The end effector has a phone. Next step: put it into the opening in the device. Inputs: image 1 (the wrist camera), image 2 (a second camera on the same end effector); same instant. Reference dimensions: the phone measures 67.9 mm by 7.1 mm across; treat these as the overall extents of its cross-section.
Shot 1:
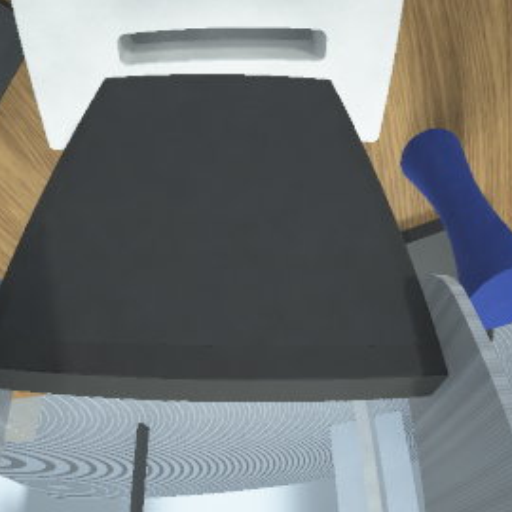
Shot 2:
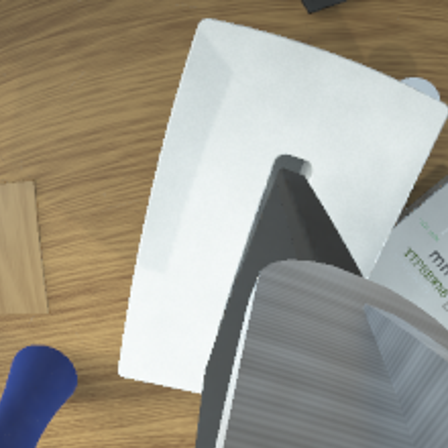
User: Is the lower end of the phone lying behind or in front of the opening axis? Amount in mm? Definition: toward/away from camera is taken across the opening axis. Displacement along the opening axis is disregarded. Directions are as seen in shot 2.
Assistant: in front, 3 mm

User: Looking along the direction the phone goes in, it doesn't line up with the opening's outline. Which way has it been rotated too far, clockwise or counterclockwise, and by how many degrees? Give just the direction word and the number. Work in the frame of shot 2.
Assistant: clockwise 2

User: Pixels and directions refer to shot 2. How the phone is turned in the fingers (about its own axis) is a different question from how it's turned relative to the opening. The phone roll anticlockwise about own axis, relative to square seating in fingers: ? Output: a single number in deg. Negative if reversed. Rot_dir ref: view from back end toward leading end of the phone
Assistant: 0
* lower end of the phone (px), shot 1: (217, 84)
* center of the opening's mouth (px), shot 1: (221, 43)
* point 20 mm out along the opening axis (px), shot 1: (222, 63)
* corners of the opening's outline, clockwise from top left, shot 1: (115, 35), (327, 30), (325, 61), (120, 65)
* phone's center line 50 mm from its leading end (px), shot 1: (213, 180)
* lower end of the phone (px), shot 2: (249, 282)
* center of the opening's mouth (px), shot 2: (260, 257)
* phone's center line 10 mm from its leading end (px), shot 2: (249, 296)
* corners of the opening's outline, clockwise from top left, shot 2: (278, 151), (316, 163), (246, 348), (214, 341)
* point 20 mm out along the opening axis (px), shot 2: (261, 281)
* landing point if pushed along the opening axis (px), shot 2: (249, 250)
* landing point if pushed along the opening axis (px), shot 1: (217, 55)
